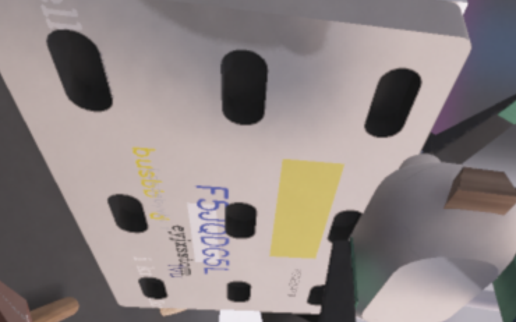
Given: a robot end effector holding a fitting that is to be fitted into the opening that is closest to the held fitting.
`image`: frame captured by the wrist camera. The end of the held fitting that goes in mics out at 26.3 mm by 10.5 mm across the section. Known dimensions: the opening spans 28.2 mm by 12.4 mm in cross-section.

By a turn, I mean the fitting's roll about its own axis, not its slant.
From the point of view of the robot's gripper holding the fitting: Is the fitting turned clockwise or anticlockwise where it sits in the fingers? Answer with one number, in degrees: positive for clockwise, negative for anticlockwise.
8

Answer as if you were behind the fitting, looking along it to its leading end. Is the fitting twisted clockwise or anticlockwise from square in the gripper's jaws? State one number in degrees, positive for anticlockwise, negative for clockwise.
-8

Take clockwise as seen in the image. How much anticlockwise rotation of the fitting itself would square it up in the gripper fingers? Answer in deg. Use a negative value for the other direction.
8
